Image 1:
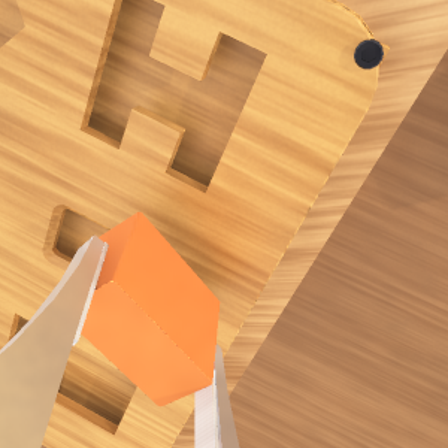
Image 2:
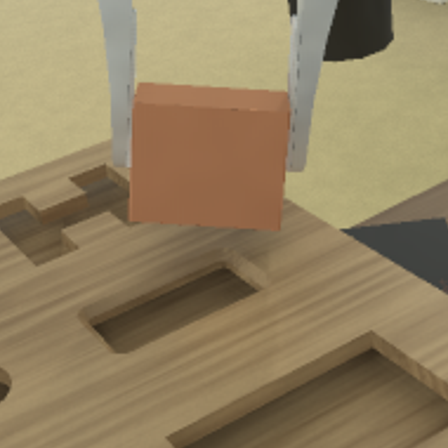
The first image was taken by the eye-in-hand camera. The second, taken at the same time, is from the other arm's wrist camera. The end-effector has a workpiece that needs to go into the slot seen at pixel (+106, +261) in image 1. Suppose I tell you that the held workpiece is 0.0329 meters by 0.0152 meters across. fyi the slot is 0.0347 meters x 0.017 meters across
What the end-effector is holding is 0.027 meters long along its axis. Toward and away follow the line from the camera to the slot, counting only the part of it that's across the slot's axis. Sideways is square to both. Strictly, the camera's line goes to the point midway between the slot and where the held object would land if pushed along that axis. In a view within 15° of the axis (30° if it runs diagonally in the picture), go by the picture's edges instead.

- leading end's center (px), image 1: (159, 272)
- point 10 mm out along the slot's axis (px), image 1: (89, 279)
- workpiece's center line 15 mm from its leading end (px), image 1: (148, 311)
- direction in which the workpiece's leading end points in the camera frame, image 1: [0.10, -0.52, 0.85]
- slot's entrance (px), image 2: (174, 297)
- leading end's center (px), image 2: (204, 212)
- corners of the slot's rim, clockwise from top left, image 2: (83, 312), (222, 250), (265, 281), (120, 350)
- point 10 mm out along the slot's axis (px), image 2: (167, 256)
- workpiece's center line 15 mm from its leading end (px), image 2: (209, 148)
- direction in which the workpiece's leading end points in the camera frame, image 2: [-0.06, 0.95, 0.32]
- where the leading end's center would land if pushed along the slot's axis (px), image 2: (210, 246)
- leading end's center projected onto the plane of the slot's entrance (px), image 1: (171, 255)
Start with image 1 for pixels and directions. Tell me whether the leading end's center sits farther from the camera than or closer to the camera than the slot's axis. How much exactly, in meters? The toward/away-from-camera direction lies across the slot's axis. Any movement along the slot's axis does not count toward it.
0.0156 m closer
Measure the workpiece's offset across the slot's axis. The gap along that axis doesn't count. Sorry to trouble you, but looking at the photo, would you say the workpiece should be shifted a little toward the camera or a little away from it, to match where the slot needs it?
away
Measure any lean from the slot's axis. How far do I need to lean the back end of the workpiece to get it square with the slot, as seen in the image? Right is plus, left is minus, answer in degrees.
-13°
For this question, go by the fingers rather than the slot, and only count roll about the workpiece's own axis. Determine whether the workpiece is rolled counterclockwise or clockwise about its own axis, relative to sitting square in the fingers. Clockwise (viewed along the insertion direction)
clockwise
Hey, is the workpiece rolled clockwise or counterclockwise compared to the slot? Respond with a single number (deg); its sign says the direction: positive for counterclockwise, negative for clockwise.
-32
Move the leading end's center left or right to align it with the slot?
left
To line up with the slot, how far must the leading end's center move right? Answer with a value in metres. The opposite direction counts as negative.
-0.0126
